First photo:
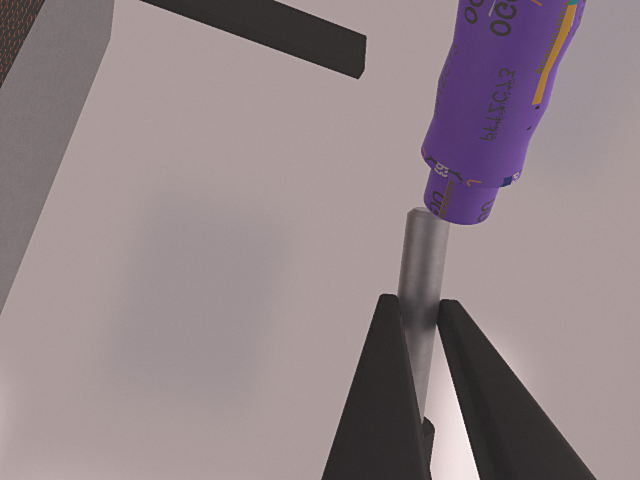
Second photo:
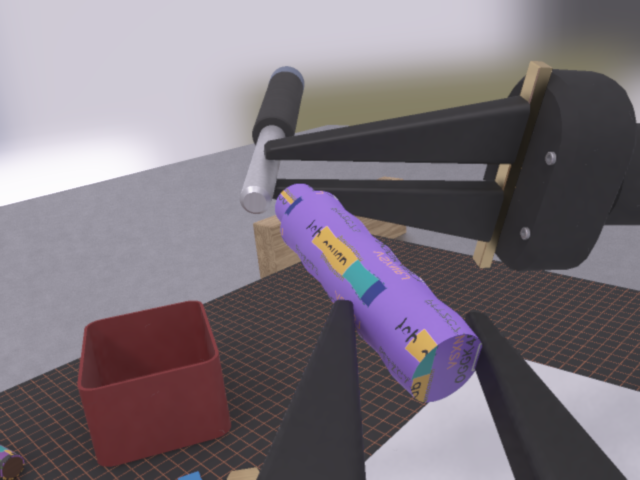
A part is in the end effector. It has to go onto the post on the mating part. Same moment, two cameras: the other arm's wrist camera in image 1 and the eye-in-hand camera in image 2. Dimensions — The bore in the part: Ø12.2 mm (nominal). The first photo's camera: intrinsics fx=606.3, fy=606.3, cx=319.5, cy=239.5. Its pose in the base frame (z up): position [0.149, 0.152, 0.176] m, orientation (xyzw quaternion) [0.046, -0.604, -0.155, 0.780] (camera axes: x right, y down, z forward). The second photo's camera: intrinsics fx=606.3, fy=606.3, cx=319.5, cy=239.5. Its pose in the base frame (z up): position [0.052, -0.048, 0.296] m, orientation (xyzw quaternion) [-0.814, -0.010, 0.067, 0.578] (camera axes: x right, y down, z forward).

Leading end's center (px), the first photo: (456, 204)
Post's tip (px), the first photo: (429, 209)
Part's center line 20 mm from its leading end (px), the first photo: (480, 129)
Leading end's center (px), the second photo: (295, 204)
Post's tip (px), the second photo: (254, 202)
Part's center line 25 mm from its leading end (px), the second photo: (328, 240)
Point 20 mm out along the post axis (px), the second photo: (246, 231)
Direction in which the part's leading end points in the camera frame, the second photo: [-0.44, -0.49, 0.75]
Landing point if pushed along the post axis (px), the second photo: (296, 199)
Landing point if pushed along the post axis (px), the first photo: (454, 220)

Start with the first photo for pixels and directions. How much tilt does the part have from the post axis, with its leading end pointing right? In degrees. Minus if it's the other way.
-7

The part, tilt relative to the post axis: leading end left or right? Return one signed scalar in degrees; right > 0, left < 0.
-7

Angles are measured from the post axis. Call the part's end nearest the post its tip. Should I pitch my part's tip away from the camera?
No.

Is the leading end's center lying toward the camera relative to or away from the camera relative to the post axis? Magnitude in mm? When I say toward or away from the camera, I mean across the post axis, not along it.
13 mm toward

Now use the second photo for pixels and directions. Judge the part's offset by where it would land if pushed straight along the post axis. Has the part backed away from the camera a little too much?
No

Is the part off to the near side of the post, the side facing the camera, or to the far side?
near
